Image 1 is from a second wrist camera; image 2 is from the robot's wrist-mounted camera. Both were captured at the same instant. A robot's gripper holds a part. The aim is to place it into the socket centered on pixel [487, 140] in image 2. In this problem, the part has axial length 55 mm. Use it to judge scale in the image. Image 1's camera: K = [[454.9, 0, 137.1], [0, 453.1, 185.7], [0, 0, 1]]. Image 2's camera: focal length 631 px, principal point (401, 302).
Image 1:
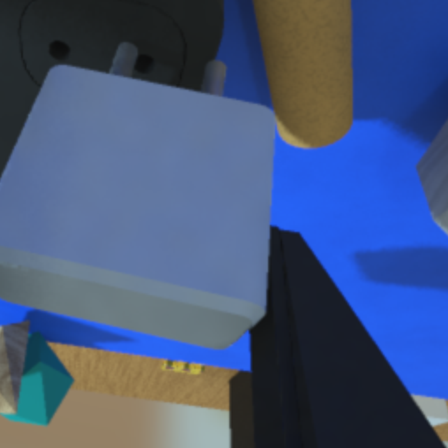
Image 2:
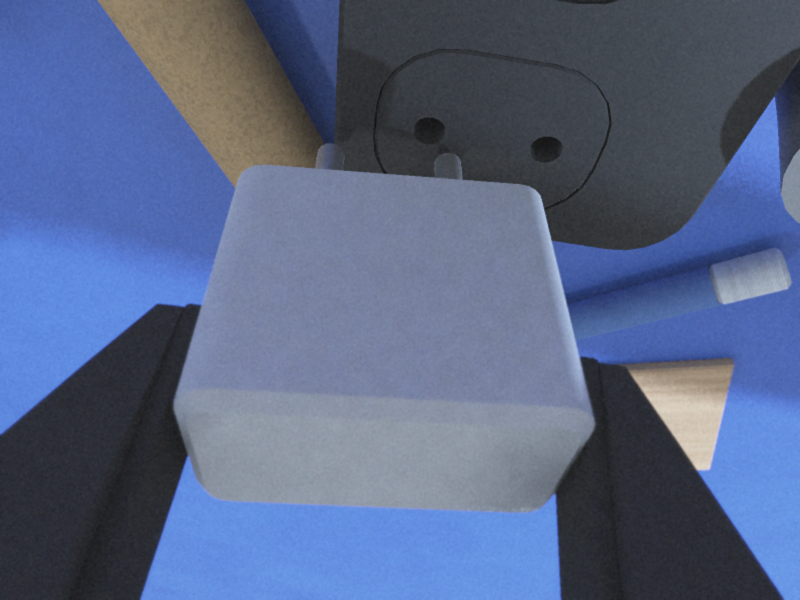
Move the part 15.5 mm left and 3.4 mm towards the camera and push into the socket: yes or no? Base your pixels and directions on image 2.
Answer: No. That move goes the wrong way. Tilt the part's tail end 5.6 deg left and 4.8 deg away from the camera, pivoting on its tip. Move the part 15.5 mm right and 3.4 mm towards the camera. Then push it straight in.
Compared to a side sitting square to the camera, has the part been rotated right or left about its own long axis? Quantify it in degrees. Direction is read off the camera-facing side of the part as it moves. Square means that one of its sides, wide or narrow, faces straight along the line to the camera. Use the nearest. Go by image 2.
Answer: right, 3.5 deg
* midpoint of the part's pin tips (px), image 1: (172, 57)
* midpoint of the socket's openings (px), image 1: (101, 57)
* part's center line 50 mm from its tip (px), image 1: (119, 274)
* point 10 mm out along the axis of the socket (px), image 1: (94, 86)
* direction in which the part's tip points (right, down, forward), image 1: [0.20, -0.82, 0.54]
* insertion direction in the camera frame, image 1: [0.10, -0.79, 0.61]
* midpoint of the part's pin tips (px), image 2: (389, 157)
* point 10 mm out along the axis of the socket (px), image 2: (486, 182)
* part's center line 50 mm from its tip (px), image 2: (383, 423)
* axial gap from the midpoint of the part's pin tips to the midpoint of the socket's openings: 2.4 mm
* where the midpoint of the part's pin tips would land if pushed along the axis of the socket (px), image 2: (391, 148)
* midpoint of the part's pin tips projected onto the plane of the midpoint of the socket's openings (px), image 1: (172, 51)
